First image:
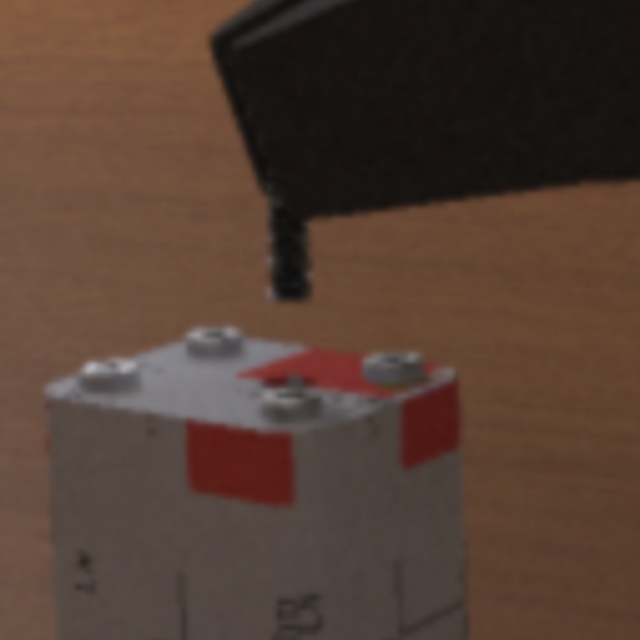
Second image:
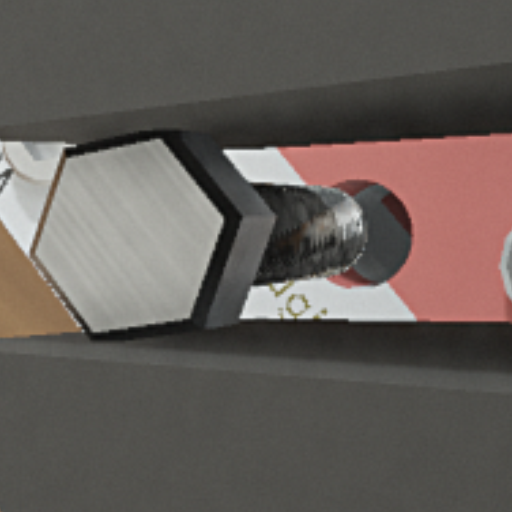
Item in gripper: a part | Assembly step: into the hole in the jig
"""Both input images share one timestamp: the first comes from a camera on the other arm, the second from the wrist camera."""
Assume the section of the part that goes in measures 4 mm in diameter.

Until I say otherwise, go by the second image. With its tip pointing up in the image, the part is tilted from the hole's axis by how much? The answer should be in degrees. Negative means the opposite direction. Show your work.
Tip at [322, 232]
20 mm back along its center line: [143, 236]
If it were straight, that would be at [142, 236]
The difference has a component of 0.6 px up in the image
At about 32.16 px/mm, that's 0.6 / 32.16 = 0.0 mm
Its rear end leans asin(0.0 / 20) = 0° that way
So: 0

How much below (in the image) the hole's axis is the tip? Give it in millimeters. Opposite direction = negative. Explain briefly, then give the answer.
Tip at [322, 232], hole at [357, 234]
Gap along the axis ≈ 7.6 mm
Pushed straight in, it lands at [368, 231]
Its miss has a component of 3.2 px up in the image
Scale that way ≈ 21.12 px/mm
Offset = 3.2 / 21.12 = 0.2 mm
So: -0.2

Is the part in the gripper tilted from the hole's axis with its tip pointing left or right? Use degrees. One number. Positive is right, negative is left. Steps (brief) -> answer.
Tip at [322, 232]
20 mm back along its center line: [143, 236]
If it were straight, that would be at [142, 236]
The difference has a component of 1.1 px right
At about 29.88 px/mm, that's 1.1 / 29.88 = 0.0 mm
Its rear end leans asin(0.0 / 20) = 0° that way
So: 0

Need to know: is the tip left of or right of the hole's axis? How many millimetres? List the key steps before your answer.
Tip at [322, 232], hole at [357, 234]
Gap along the axis ≈ 7.6 mm
Pushed straight in, it lands at [368, 231]
Its miss has a component of 10.9 px right
Scale that way ≈ 21.12 px/mm
Offset = 10.9 / 21.12 = 0.5 mm
So: right, 0.5 mm
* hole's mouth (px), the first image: [289, 382]
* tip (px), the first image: [291, 298]
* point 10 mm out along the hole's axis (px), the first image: [285, 273]
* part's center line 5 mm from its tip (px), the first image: [289, 244]
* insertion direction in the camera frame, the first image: [0.04, 1.00, 0.04]
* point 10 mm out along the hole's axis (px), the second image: [294, 236]
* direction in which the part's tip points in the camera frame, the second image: [0.48, 0.00, 0.88]
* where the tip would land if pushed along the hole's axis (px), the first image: [294, 382]
